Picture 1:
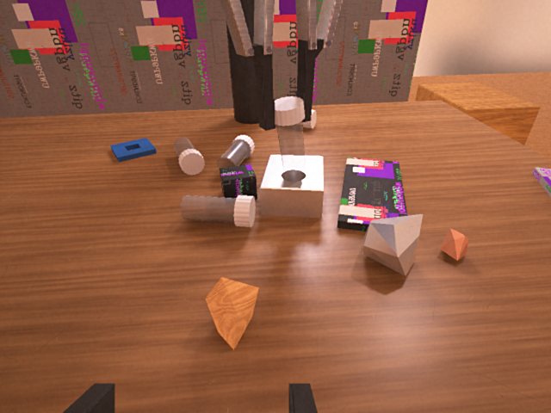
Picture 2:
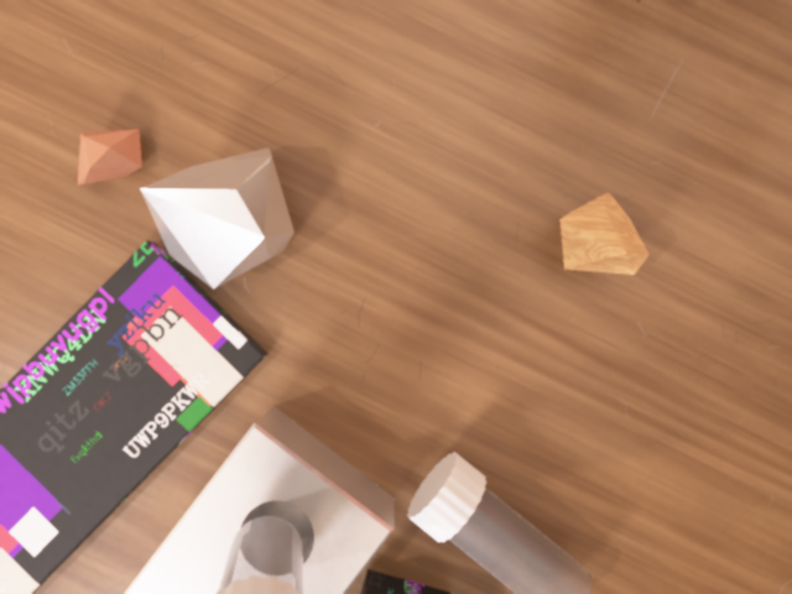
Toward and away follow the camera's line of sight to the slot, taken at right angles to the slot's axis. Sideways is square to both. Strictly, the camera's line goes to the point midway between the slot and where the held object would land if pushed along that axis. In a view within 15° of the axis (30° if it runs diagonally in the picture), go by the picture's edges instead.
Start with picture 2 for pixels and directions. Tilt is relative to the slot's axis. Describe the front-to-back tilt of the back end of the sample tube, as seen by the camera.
Leaning toward the camera
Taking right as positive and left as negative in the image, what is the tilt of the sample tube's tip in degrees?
-8°
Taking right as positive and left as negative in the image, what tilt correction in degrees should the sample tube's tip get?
8°
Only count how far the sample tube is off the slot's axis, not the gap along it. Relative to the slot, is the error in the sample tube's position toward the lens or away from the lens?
Away from the lens
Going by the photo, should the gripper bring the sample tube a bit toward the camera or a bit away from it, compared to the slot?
A bit toward the camera, 1.4 mm.
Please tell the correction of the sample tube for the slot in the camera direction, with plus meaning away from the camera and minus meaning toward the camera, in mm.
-1.4 mm
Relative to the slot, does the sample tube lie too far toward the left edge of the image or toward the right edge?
It lies too far toward the left edge.
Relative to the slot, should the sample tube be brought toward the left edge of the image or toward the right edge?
It should be brought toward the right edge.
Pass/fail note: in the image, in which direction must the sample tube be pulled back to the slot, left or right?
Right
